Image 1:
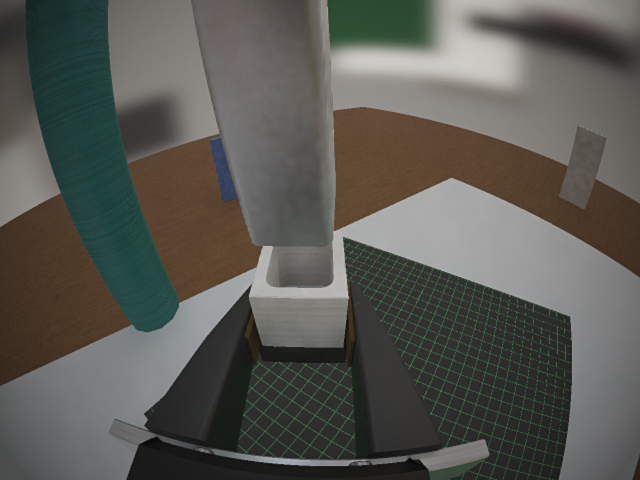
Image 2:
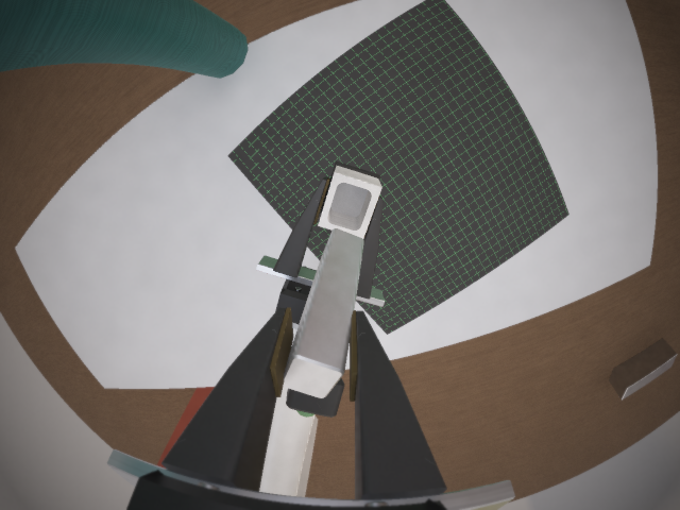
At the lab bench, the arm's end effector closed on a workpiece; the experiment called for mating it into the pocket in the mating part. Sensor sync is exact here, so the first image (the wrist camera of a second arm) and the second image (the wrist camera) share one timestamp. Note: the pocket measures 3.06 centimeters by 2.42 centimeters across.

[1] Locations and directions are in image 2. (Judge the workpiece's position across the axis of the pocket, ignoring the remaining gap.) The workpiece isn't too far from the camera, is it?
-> Yes, it is.
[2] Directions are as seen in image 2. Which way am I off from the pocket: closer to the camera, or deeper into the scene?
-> Deeper into the scene.
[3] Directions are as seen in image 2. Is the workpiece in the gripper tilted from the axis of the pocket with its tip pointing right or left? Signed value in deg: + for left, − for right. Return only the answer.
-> -5
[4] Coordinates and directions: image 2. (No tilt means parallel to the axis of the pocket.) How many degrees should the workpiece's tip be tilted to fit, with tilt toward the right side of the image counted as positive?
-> -5°
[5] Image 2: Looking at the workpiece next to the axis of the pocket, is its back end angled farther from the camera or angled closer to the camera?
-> Farther
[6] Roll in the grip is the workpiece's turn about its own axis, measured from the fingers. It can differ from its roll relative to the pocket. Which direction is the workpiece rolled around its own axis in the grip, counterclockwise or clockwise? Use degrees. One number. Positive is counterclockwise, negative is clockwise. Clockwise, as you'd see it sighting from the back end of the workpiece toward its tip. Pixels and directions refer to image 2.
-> -19
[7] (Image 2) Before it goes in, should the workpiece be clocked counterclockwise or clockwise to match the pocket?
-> counterclockwise
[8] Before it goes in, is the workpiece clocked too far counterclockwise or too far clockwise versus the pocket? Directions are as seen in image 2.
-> clockwise
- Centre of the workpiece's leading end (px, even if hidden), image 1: x=297, y=212
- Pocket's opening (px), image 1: x=301, y=259
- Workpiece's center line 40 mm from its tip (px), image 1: x=276, y=55
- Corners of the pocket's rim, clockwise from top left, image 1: x=275, y=236, x=332, y=236, x=334, y=287, x=263, y=287
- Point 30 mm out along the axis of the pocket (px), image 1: x=297, y=186
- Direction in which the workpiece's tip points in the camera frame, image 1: [0.06, 0.70, 0.72]
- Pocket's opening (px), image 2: x=349, y=207
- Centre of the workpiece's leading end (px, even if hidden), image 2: x=342, y=249
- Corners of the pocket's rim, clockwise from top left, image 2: x=338, y=180, x=373, y=191, x=359, y=232, x=325, y=222
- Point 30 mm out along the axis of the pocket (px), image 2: x=348, y=221
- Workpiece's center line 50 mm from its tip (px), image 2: x=327, y=308
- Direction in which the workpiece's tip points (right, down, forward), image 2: [0.14, -0.57, 0.81]
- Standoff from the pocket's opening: 30.6 mm
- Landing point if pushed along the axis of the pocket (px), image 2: x=343, y=231
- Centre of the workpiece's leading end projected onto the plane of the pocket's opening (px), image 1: x=302, y=293
